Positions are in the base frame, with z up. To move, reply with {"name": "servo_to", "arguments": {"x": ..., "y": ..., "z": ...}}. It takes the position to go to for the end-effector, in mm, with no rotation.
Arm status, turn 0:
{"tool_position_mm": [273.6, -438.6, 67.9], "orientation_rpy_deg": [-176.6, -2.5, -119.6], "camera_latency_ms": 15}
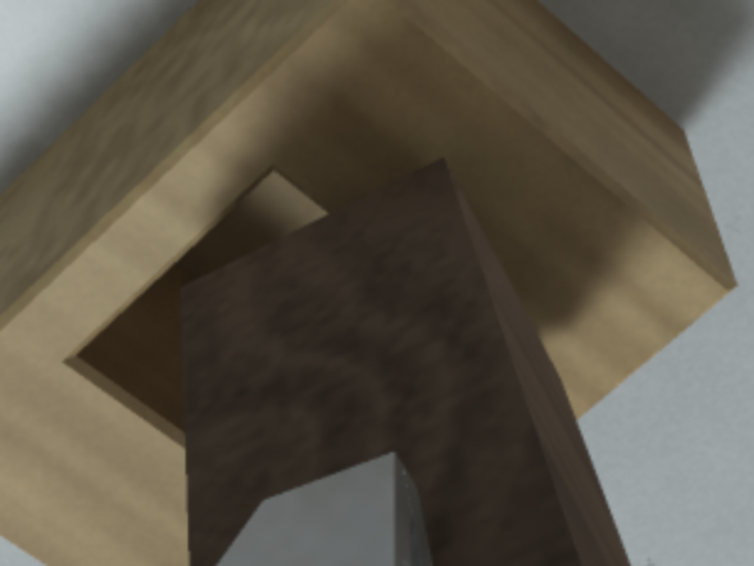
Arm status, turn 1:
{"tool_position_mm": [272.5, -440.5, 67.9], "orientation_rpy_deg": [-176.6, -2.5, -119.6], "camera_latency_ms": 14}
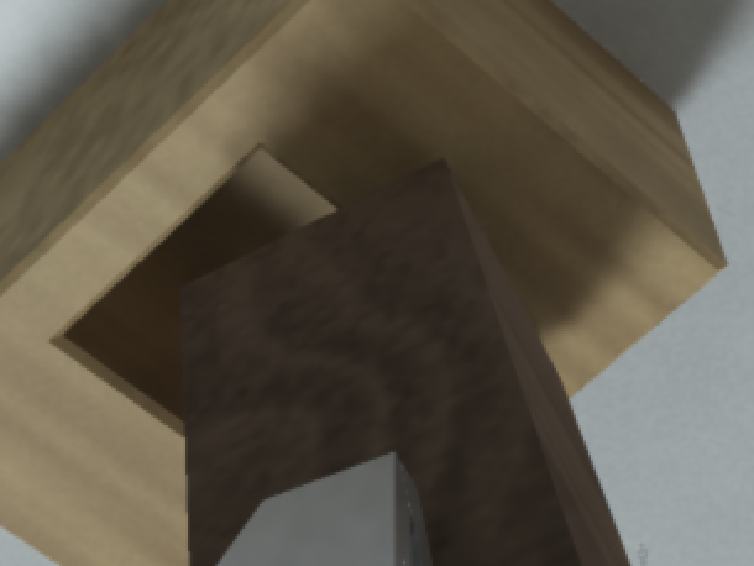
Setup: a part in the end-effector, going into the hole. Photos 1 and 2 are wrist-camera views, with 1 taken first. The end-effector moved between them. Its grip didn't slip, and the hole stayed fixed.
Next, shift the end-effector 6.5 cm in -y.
{"name": "servo_to", "arguments": {"x": 272.5, "y": -505.5, "z": 67.9}}
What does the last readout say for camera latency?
14 ms
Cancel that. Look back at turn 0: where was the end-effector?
[273.6, -438.6, 67.9]
